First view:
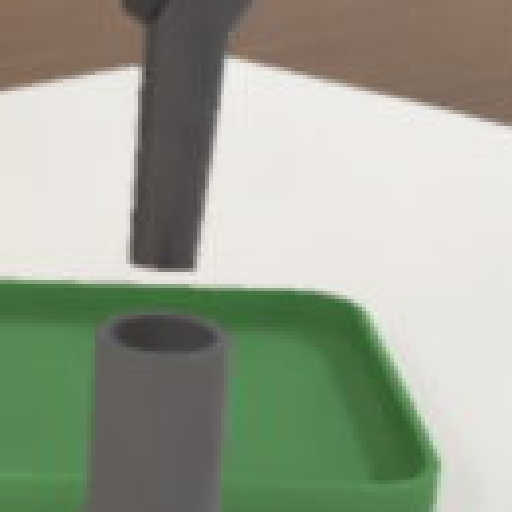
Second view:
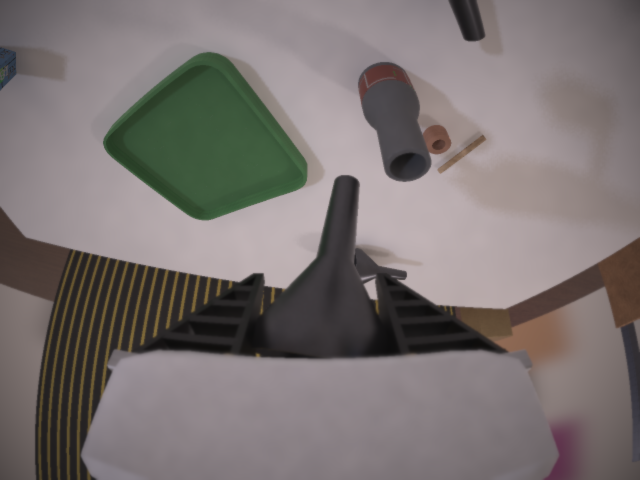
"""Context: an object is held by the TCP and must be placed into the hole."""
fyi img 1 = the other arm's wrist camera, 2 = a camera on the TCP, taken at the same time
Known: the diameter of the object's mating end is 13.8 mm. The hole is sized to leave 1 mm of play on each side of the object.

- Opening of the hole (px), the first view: (163, 333)
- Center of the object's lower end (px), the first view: (161, 265)
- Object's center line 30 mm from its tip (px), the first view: (181, 78)
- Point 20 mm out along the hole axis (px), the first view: (171, 202)
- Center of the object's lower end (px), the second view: (346, 183)
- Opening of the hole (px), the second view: (408, 166)
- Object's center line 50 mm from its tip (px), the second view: (329, 296)
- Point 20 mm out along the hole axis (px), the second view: (417, 205)
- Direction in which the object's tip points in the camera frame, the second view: [0.17, -0.86, 0.49]
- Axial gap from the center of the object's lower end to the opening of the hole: 1.6 mm
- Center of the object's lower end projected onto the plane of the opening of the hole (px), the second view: (346, 180)
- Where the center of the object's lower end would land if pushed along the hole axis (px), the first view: (161, 275)

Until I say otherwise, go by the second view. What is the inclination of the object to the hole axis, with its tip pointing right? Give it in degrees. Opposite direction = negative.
+9.3

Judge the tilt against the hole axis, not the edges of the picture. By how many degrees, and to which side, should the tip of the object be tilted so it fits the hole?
9.3° to the left

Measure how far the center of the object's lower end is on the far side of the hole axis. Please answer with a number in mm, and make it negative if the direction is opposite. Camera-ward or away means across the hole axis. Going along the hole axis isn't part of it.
+3.2

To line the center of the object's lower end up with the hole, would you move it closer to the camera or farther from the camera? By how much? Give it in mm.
Closer, 3.2 mm

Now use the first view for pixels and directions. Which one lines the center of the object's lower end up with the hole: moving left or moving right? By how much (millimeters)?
Right, 0.9 mm
